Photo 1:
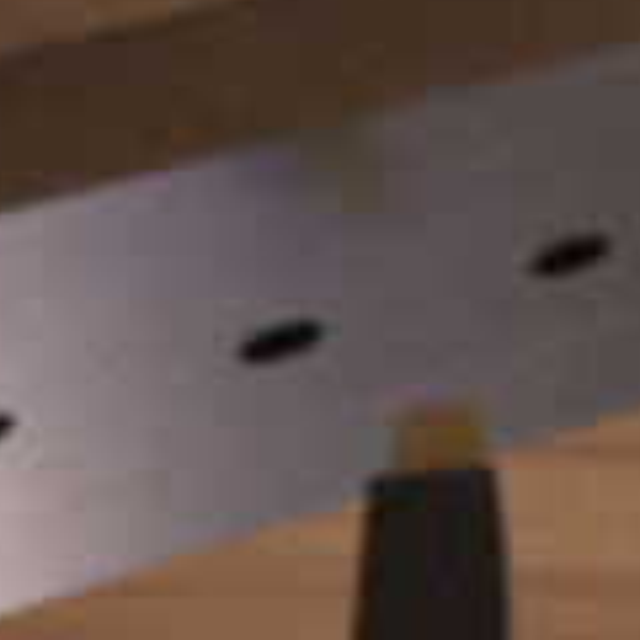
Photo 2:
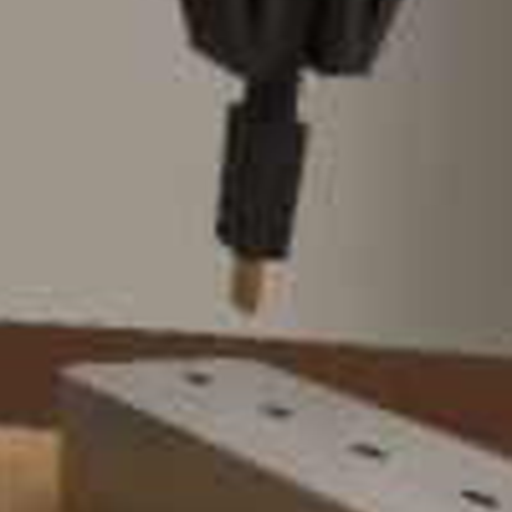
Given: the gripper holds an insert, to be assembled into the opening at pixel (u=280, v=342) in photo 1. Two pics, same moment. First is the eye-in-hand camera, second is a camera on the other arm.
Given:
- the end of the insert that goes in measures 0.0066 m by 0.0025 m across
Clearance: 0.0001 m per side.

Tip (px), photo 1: (439,418)
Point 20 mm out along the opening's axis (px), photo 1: (325,567)
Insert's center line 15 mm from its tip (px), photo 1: (435,612)
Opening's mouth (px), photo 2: (277,412)
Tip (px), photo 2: (242,305)
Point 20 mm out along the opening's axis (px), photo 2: (284,250)
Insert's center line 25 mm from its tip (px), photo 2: (268,116)
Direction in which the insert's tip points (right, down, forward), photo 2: [-0.09, 0.84, 0.54]
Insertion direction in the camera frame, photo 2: [-0.02, 0.94, 0.33]
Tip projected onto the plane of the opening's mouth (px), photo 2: (239,398)
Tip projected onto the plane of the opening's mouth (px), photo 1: (403,299)
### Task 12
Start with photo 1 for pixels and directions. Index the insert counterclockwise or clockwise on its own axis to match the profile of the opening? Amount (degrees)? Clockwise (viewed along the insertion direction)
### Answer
0°
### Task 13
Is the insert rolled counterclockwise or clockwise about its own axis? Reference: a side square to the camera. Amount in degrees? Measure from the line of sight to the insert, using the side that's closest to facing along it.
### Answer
Counterclockwise, 8°
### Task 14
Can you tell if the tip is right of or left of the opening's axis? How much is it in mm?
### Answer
Right, 10 mm
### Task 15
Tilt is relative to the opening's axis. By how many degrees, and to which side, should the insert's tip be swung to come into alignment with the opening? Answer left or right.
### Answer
14 degrees, left
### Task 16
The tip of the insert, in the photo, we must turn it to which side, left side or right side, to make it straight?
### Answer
left
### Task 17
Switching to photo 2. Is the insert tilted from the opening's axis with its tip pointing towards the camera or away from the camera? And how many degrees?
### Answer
Away, 13°
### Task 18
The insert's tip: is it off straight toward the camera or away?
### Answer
Away, by 13°.
